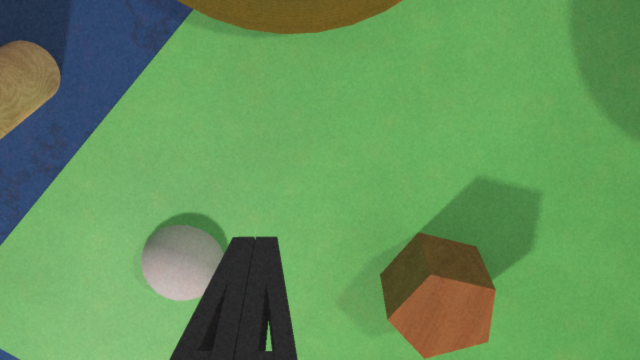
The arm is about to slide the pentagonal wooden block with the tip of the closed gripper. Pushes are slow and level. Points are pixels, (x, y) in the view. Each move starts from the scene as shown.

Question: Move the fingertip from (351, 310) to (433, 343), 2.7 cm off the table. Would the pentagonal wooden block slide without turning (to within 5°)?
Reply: No

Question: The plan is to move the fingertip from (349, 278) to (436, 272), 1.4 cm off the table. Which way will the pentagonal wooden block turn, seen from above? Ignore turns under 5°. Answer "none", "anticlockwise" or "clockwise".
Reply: clockwise

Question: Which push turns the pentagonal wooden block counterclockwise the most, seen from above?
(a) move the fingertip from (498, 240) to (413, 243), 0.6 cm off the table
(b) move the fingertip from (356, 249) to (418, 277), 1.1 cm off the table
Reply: (a)

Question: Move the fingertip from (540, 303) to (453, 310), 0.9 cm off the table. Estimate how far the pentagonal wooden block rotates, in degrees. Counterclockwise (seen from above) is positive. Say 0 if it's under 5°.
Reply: -24

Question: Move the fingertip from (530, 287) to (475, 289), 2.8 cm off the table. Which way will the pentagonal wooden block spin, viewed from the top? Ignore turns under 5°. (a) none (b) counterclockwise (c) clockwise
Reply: b

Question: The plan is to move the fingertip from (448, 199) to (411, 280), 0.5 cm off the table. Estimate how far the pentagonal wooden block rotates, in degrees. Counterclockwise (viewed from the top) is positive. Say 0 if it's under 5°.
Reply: 33
